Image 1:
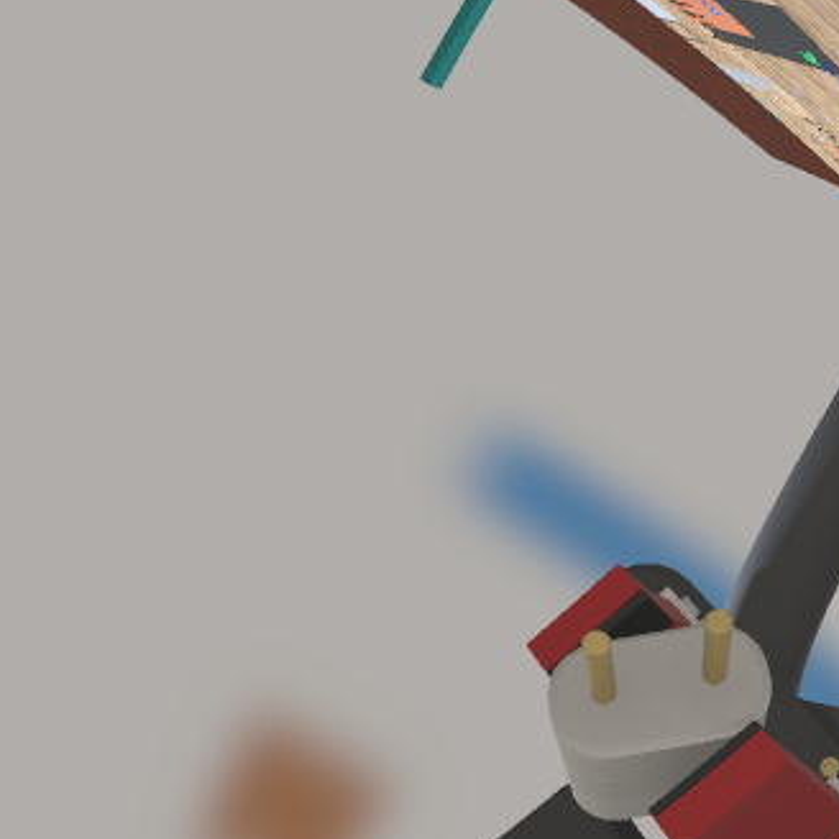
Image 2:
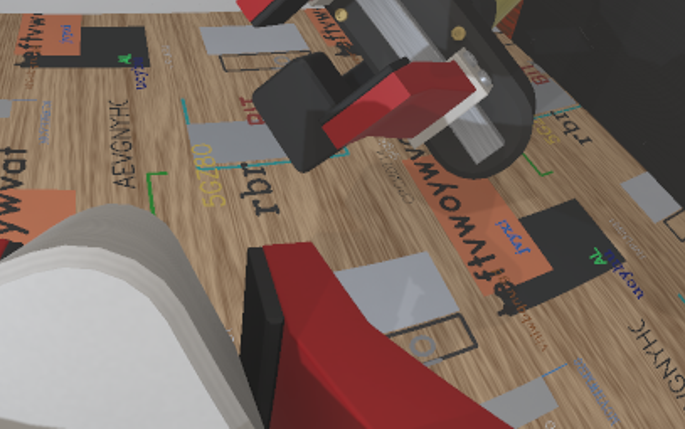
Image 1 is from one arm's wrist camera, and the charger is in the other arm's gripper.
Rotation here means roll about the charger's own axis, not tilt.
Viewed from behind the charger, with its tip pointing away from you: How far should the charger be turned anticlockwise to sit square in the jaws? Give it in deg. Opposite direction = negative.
-25.9
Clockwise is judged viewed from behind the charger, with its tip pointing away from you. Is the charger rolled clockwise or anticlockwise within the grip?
anticlockwise
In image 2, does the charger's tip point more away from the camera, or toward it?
away
